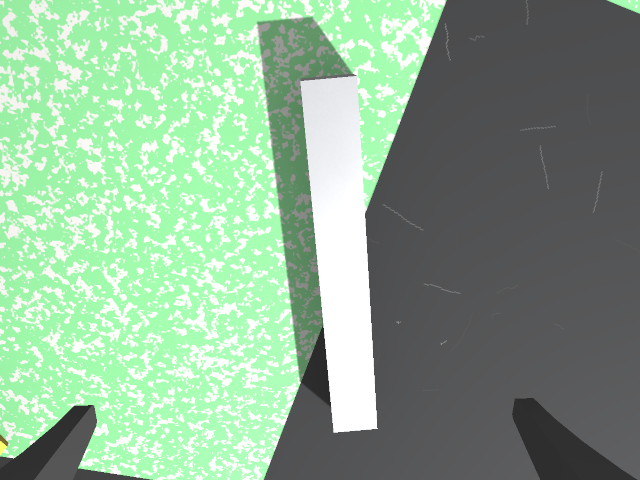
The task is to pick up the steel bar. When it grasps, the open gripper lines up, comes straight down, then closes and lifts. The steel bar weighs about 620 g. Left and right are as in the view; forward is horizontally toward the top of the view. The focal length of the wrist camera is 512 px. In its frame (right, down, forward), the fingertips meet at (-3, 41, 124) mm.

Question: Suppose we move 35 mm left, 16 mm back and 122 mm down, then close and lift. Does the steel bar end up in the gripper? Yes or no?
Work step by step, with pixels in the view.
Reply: Open fingertips: (123, 269) and (337, 268)
Their height above the table: 12 mm
Way in: a finger hits the steel bar at (338, 269).
Answer: No
